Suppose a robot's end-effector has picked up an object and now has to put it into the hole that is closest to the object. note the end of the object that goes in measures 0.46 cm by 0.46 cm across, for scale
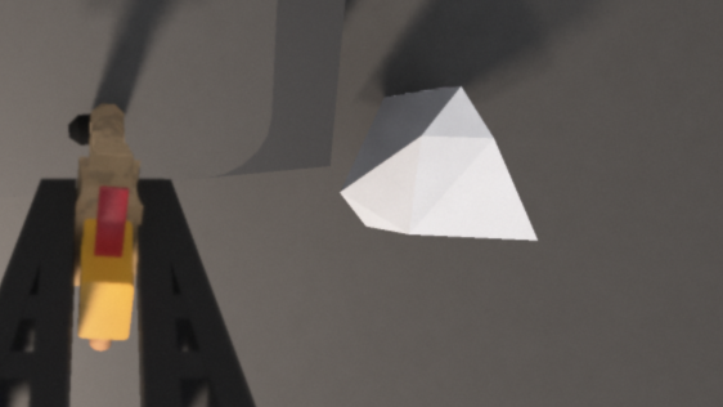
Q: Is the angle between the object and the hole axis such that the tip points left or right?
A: right
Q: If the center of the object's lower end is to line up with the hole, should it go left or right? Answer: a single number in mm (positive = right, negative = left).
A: -3.0
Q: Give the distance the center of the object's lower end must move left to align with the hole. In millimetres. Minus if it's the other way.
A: 3.0
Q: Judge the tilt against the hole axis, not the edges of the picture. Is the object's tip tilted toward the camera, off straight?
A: No.
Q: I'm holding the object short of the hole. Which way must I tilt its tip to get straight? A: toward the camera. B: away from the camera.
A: A
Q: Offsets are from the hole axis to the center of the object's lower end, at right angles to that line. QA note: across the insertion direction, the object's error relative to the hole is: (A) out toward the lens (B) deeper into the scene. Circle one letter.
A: A
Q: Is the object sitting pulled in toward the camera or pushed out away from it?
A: Pulled in toward the camera, 1.8 mm.
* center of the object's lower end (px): x=107, y=117
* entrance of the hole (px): x=87, y=129
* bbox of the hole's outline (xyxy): [68, 113, 106, 145]
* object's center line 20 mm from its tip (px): x=106, y=198
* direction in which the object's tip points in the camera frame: [-0.02, -0.51, 0.86]
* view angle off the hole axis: 34°
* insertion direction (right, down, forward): [-0.11, -0.56, 0.82]
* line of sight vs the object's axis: 30°
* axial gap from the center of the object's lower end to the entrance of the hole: 0.4 mm
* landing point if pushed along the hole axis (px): x=107, y=116
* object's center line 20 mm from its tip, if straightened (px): x=120, y=206
